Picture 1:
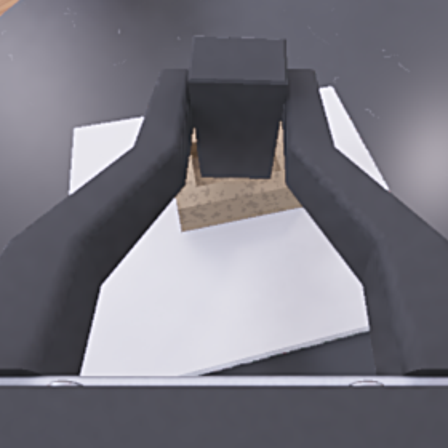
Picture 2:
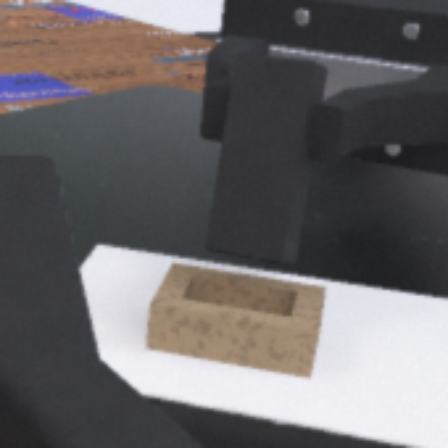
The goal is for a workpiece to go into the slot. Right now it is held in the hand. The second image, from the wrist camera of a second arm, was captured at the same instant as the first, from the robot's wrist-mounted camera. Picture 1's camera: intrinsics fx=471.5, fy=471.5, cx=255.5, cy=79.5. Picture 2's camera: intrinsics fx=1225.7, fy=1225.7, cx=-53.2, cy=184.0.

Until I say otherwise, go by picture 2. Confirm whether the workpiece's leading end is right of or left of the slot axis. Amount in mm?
Right, 1.3 mm
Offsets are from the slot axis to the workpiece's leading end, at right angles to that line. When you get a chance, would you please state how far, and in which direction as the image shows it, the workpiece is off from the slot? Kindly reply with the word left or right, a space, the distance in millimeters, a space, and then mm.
right 1.3 mm
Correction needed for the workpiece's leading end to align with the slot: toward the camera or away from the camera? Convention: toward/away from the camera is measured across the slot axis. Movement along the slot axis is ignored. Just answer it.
Toward
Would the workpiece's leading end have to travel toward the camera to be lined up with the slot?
Yes
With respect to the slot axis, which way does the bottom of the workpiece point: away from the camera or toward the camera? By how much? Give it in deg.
Toward, 16 degrees
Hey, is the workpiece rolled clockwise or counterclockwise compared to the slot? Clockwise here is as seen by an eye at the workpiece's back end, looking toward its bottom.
Clockwise
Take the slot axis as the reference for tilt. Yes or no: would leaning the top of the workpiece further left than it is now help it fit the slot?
yes
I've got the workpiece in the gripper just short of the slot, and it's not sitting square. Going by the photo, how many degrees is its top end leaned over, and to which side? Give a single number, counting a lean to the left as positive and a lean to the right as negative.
-3°
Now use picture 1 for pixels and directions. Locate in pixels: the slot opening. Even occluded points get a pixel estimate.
(233, 156)
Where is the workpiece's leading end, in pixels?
(236, 160)
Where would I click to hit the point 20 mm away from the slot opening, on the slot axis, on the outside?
(231, 114)
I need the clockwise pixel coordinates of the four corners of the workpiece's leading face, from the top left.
(205, 143), (268, 144), (268, 178), (203, 176)
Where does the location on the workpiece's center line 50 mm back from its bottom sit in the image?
(238, 69)
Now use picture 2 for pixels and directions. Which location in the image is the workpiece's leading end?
(249, 257)
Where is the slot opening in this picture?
(240, 294)
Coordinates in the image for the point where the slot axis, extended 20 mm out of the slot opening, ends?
(248, 224)
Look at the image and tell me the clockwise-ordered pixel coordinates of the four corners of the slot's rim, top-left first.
(193, 274), (298, 291), (291, 317), (181, 298)
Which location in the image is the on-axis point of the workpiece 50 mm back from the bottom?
(280, 75)
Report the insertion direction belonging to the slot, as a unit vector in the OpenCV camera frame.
[-0.04, 0.96, 0.29]
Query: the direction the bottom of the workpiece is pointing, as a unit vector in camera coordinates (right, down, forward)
[-0.15, 0.99, 0.04]
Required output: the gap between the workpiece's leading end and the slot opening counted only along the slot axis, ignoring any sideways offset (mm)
7.9 mm
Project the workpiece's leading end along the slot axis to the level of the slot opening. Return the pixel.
(246, 284)
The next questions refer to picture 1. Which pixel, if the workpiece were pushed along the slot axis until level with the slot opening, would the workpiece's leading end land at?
(237, 176)
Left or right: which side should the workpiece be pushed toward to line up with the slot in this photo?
left
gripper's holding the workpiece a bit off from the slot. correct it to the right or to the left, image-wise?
to the left
